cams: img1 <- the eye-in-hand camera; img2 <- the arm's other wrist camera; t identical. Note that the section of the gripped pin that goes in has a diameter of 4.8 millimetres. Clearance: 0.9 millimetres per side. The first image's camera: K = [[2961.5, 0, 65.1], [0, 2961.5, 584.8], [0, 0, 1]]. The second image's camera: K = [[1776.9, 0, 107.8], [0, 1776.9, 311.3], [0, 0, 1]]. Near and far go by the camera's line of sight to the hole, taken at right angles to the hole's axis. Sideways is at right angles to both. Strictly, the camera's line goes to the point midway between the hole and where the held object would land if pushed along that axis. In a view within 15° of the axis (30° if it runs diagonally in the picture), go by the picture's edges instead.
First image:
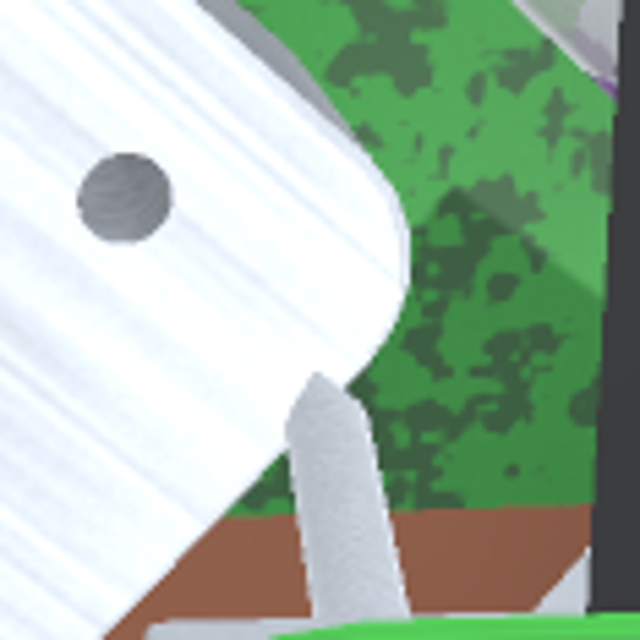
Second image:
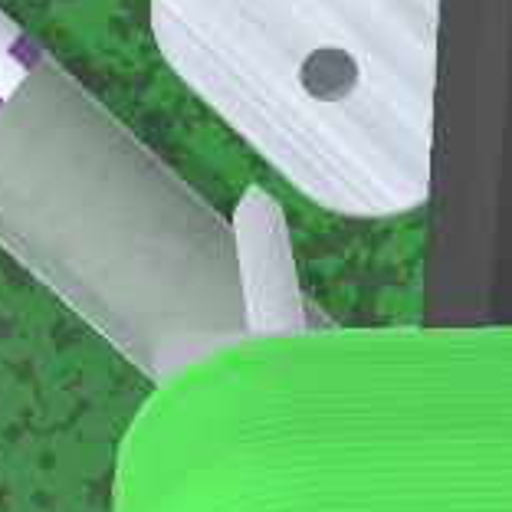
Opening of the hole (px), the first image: [125, 199]
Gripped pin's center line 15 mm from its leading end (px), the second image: [264, 254]
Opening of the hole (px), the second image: [329, 74]
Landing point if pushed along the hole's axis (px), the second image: [276, 73]
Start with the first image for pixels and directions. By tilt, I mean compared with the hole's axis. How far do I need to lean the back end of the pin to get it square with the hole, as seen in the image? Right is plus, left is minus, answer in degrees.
8°
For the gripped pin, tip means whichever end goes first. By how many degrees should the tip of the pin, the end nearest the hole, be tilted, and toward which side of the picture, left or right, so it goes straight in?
8° to the left
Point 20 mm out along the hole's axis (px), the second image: [320, 142]
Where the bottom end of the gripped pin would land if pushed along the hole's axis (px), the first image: [211, 191]
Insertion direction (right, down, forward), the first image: [-0.16, -0.46, 0.87]
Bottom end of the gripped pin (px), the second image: [253, 186]
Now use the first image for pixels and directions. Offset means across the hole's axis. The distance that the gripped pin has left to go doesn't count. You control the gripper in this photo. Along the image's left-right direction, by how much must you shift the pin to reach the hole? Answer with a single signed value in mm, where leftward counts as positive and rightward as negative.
+5 mm
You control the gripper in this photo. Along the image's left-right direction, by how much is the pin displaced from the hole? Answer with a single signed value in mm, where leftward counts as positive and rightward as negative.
-5 mm
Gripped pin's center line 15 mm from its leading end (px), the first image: [337, 488]
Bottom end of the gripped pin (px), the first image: [317, 376]
